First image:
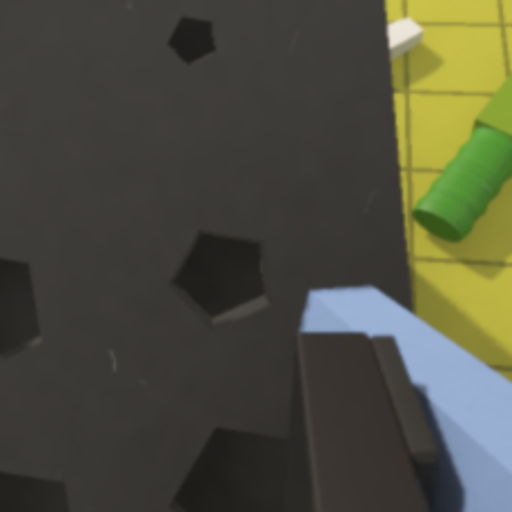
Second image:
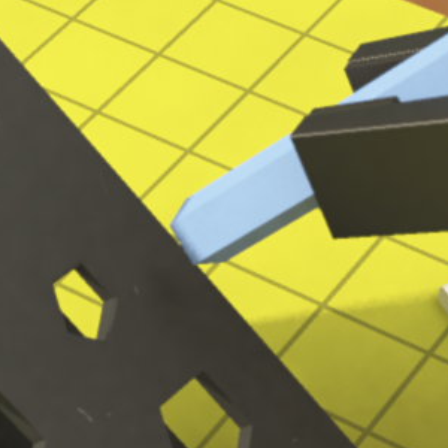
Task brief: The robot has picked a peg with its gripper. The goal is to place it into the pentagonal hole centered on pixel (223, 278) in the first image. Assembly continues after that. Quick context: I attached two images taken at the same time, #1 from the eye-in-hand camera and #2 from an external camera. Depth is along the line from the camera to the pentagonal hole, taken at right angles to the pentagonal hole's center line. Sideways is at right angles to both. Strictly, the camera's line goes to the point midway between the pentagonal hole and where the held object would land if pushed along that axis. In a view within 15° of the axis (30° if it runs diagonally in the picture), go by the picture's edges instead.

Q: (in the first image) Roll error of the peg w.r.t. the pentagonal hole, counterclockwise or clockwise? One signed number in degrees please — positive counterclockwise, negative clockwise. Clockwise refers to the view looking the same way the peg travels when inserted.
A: +14
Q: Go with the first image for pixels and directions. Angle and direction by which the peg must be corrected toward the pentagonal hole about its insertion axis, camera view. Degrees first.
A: 14° clockwise
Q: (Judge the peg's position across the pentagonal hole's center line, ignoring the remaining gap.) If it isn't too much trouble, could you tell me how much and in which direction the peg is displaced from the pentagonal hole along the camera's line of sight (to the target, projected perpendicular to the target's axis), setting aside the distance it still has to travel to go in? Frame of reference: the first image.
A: 6 mm away from the camera
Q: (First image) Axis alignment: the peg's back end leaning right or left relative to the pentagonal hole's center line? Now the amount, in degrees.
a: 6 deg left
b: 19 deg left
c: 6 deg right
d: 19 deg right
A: c
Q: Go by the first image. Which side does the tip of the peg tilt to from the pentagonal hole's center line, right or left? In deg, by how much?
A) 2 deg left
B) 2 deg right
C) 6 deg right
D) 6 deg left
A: D
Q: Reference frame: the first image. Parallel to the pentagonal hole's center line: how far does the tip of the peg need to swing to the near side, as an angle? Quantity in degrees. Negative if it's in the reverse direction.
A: +4
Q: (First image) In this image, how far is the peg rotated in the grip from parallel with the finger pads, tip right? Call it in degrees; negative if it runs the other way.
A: -4
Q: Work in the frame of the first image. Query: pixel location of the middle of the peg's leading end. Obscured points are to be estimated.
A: [341, 329]
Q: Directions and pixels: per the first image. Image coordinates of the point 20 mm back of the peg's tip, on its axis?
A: [392, 377]
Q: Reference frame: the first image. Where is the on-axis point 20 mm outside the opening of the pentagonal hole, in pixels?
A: [235, 330]
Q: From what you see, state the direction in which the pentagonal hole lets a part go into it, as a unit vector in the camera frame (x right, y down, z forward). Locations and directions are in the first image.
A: [-0.01, -0.18, 0.98]
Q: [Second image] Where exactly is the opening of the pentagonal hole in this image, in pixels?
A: [86, 302]
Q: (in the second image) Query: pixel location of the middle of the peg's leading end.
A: [195, 236]
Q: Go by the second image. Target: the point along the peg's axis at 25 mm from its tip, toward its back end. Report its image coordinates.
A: [304, 170]
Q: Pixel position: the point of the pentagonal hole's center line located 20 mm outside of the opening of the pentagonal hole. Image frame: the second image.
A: [173, 268]
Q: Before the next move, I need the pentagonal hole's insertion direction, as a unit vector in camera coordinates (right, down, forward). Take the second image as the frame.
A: [-0.69, 0.26, 0.67]
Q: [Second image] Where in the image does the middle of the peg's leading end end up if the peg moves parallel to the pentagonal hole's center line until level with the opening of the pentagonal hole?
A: [127, 264]
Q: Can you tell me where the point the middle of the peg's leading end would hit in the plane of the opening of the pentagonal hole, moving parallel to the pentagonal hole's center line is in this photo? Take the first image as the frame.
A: [318, 287]
